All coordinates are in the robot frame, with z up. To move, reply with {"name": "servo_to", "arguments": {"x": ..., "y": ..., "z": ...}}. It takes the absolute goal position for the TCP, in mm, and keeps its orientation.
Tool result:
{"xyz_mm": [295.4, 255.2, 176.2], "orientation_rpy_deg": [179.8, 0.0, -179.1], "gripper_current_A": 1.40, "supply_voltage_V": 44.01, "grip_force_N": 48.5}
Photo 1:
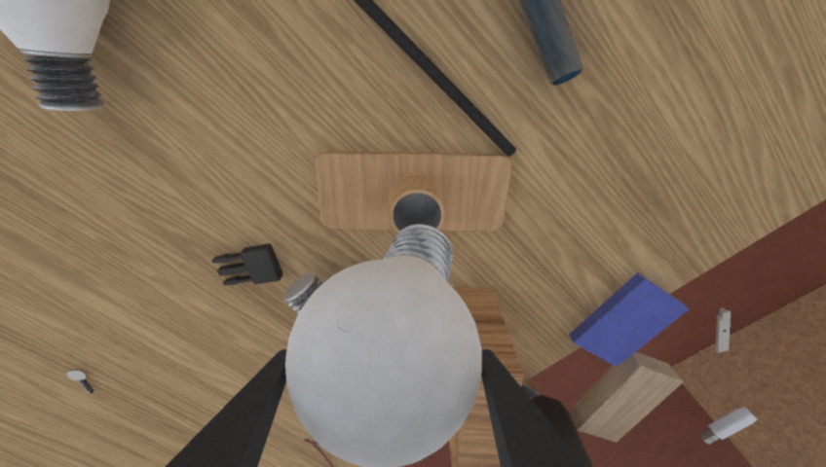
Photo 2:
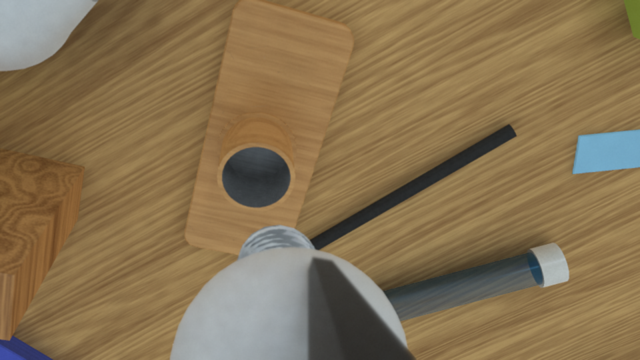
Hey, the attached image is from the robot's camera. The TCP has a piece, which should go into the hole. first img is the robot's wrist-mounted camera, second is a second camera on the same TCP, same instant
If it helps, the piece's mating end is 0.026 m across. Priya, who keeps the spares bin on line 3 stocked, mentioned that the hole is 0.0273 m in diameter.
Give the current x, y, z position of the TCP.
[295.4, 255.2, 176.2]
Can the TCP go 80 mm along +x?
{"name": "servo_to", "arguments": {"x": 375.4, "y": 255.2, "z": 176.2}}
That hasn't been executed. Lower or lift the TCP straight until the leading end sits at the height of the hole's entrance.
{"name": "servo_to", "arguments": {"x": 295.4, "y": 255.2, "z": 123.2}}
